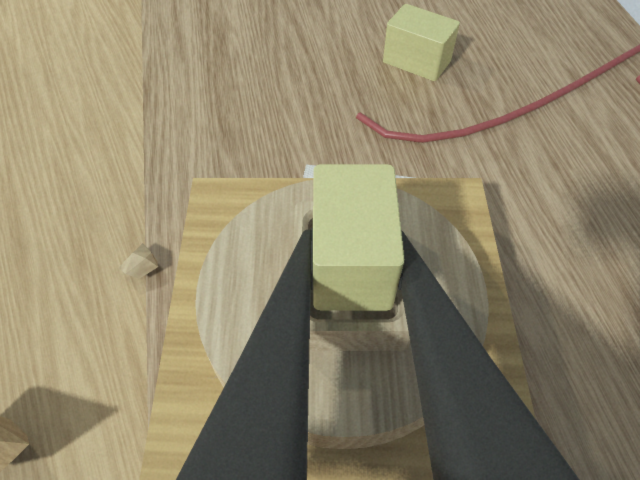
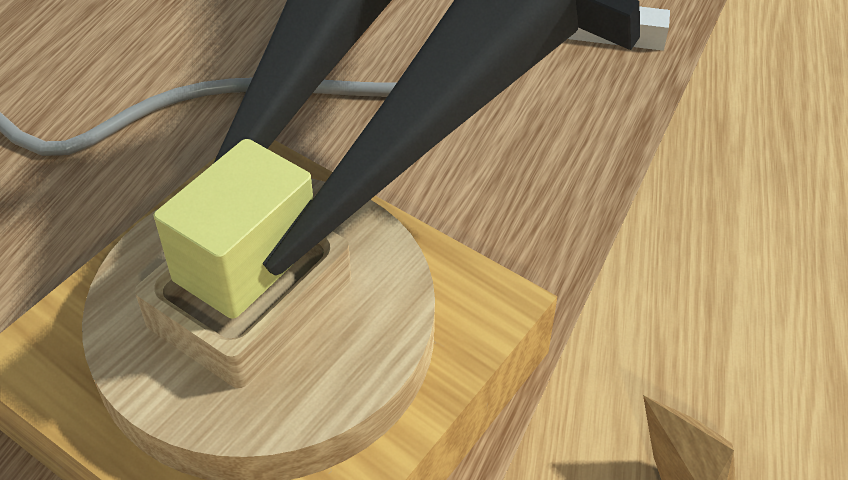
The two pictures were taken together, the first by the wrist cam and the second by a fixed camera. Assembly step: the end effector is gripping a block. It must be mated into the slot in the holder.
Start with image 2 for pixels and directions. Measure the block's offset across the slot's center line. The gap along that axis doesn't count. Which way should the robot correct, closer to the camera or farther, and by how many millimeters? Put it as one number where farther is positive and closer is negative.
-0.8 mm
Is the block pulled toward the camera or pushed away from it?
pushed
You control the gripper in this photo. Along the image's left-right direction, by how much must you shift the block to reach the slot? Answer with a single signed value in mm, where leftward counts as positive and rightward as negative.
+1.0 mm
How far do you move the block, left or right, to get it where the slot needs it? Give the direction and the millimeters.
1.0 mm left
